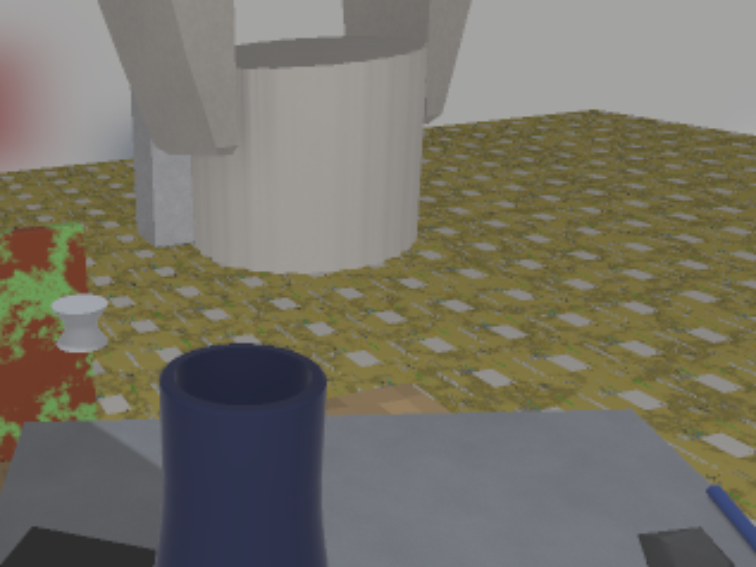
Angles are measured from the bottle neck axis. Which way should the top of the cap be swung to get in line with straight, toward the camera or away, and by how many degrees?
Away from the camera, 2°

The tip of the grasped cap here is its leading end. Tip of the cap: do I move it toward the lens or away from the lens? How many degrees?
Toward the lens, 2°

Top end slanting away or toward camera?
toward

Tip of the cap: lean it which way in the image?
Left

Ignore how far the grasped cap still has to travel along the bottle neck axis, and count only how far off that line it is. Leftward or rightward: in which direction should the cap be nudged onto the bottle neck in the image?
Leftward

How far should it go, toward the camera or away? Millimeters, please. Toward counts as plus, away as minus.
+4.2 mm

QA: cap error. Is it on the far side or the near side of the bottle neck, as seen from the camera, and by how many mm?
Far side, 4.2 mm
